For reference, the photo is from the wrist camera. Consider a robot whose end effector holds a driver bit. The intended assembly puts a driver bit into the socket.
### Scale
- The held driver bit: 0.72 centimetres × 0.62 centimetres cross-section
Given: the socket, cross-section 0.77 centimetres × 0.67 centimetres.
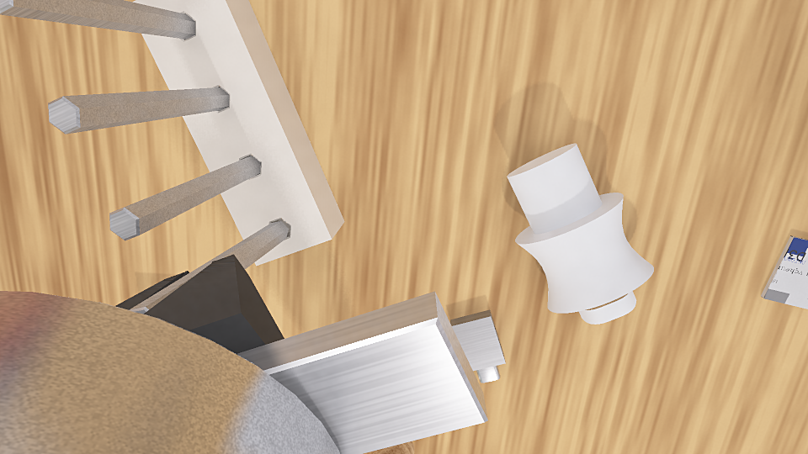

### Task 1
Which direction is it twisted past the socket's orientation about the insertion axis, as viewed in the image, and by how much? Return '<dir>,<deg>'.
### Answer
clockwise,8

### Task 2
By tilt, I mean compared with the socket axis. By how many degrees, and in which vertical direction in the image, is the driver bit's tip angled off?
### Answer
3° down
